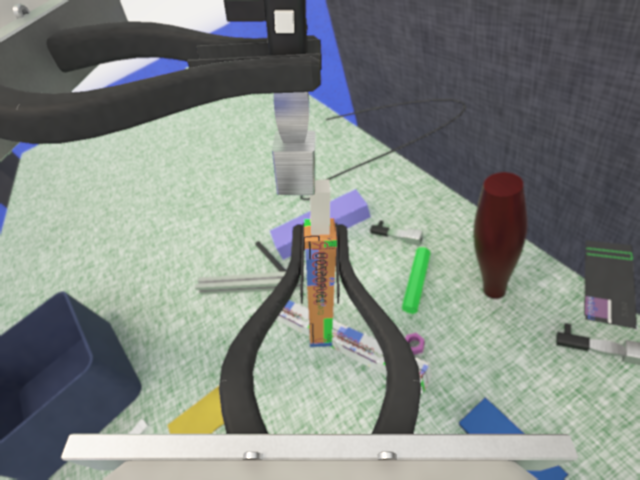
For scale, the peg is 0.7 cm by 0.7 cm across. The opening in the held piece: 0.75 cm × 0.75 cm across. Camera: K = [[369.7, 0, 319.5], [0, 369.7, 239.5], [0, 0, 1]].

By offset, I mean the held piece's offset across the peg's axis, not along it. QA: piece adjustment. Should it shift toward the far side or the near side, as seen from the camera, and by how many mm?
Far side, 1.8 mm
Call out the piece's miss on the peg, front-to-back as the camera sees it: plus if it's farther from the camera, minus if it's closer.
-1.8 mm
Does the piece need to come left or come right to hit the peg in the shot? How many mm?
Right, 7.8 mm
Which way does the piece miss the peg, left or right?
left
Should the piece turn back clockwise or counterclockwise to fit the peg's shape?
counterclockwise
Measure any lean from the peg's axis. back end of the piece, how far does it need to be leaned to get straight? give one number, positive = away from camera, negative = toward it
-2.6°
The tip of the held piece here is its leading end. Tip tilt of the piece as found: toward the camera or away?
As found, the tip is tilted 2.6° toward the camera.
